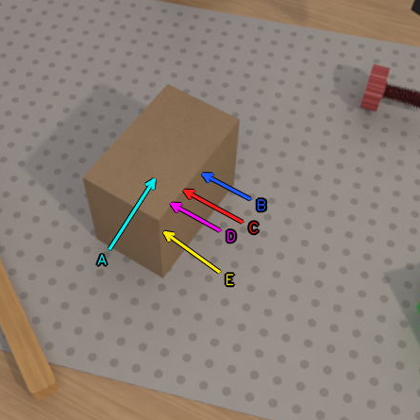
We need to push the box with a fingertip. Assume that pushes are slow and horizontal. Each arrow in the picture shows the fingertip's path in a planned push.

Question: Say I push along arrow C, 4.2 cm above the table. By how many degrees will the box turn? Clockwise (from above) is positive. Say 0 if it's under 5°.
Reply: 0
